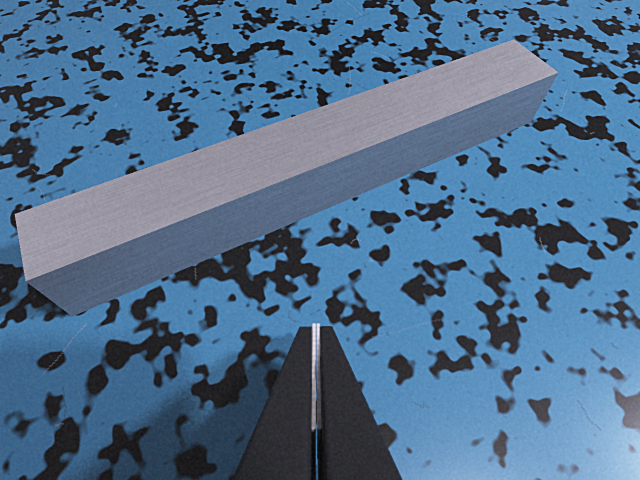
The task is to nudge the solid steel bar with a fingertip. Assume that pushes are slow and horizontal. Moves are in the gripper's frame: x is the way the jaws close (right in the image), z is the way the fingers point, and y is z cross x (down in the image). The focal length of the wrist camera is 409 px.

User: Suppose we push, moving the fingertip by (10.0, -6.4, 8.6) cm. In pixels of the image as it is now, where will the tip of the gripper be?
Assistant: (570, 75)

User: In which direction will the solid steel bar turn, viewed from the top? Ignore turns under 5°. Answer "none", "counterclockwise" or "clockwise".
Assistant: none
